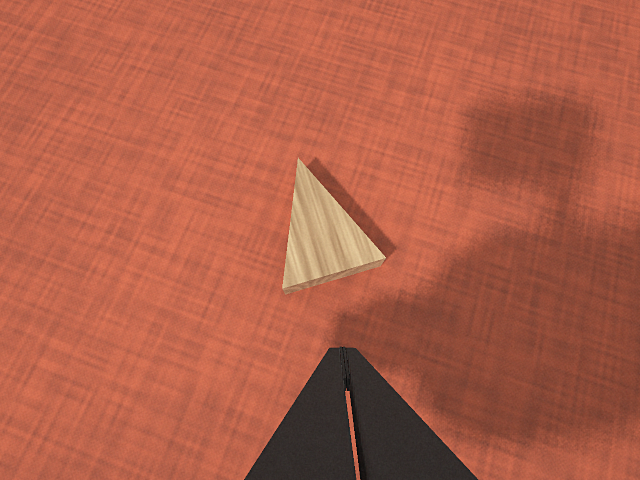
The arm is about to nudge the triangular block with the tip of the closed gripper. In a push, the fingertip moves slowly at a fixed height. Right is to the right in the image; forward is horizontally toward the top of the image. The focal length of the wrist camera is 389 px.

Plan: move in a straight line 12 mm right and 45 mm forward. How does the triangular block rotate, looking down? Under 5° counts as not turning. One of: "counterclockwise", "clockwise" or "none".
counterclockwise
